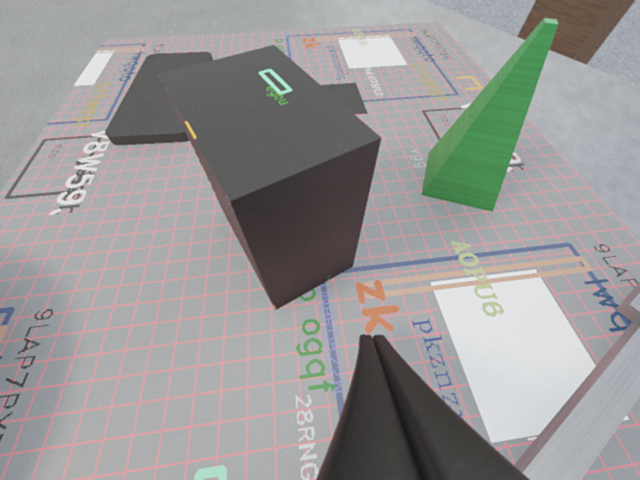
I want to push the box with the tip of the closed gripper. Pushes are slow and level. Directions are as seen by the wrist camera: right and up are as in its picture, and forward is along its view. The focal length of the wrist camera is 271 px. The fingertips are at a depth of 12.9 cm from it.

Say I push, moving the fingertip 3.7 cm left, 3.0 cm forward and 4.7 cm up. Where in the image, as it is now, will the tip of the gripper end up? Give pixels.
(298, 248)

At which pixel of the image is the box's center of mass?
(274, 189)

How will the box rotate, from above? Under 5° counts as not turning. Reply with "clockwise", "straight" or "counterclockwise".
straight
